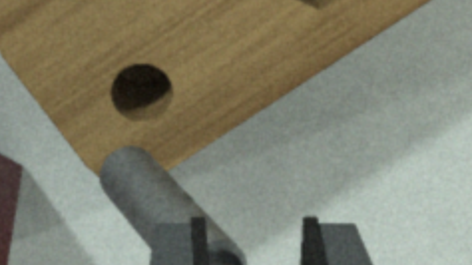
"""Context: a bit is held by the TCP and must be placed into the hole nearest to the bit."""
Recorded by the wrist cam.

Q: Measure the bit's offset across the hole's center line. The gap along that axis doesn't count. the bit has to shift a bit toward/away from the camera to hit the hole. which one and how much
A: away, 1.4 mm
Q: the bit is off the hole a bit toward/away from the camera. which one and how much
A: toward, 1.4 mm
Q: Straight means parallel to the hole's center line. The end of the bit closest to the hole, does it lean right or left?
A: It leans left.
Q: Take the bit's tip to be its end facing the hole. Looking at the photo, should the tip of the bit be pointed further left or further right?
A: It should be pointed further right.
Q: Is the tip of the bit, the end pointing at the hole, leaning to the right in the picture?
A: No
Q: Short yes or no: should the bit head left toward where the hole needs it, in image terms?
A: No
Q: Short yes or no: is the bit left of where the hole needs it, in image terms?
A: Yes
